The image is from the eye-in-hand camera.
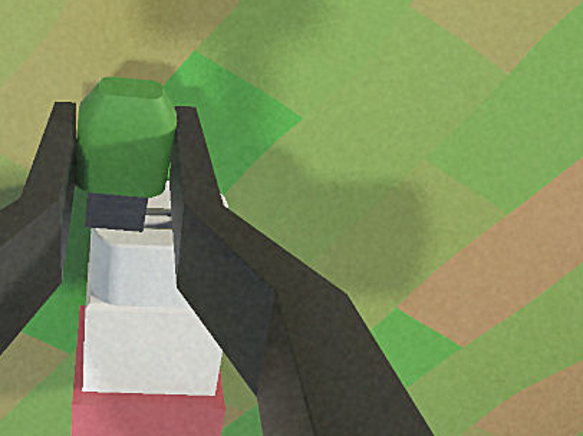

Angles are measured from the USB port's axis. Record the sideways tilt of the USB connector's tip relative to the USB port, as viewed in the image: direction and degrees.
Left, 3°
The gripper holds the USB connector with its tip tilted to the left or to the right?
The tip is tilted to the left.
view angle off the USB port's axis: 44°
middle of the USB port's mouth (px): [153, 218]
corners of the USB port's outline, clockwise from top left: [125, 208], [180, 210], [182, 228], [125, 226]
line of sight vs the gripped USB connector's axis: 40°
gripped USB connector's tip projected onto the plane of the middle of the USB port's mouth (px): [112, 251]
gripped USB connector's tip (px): [114, 221]
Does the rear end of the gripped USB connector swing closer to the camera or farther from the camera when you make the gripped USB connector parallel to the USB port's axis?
farther
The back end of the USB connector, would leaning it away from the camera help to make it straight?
Yes
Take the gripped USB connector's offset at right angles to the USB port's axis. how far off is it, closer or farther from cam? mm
closer, 10.1 mm
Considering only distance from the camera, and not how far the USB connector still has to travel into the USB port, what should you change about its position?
Move it farther from the camera
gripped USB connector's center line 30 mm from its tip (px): [128, 108]
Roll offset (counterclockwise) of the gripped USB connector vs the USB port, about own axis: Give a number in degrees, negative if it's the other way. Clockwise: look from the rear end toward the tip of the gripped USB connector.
-1
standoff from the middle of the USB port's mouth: 8.7 mm
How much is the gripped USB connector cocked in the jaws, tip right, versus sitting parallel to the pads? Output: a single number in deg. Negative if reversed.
-4
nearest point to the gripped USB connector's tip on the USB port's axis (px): [156, 189]
